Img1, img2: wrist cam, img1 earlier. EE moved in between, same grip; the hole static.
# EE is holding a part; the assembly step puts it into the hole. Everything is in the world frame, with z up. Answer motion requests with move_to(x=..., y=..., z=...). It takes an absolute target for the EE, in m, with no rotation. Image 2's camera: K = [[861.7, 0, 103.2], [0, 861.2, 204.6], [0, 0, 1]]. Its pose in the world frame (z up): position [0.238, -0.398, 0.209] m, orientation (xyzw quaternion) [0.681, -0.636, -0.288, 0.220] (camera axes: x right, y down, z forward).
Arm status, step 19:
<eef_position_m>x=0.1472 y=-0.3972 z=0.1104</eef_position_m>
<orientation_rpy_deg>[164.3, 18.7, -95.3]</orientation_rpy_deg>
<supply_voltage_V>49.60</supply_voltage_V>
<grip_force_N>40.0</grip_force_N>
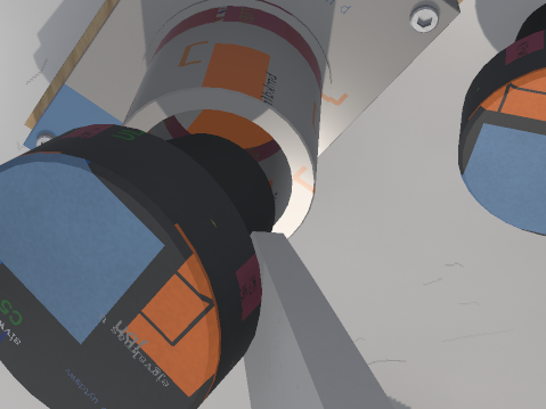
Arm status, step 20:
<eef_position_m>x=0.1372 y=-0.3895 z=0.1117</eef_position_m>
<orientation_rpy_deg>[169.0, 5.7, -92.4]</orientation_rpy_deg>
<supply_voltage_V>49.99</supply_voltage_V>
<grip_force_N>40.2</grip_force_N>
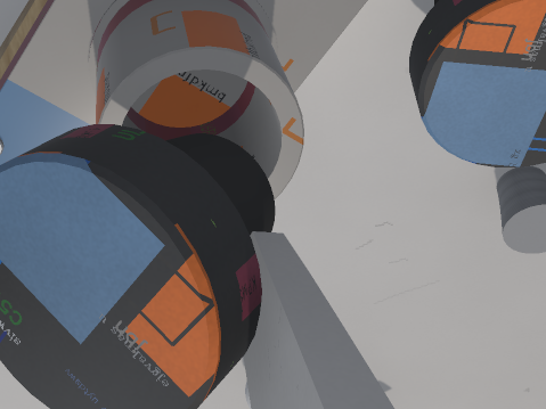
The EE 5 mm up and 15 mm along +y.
move_to(x=0.1372, y=-0.3745, z=0.1167)
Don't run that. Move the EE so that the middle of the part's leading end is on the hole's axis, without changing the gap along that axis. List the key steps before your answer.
Now at x=0.1372 y=-0.3895 z=0.1117
Move by x=-0.0001 y=-0.0001 z=0.0000
x: 0.1372 - 0.0001 = 0.1371
y: -0.3895 - 0.0001 = -0.3896
z: 0.1117 + 0.0000 = 0.1117
Final answer: move_to(x=0.1371, y=-0.3896, z=0.1117)
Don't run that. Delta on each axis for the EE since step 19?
x=-0.0100 y=0.0077 z=0.0013
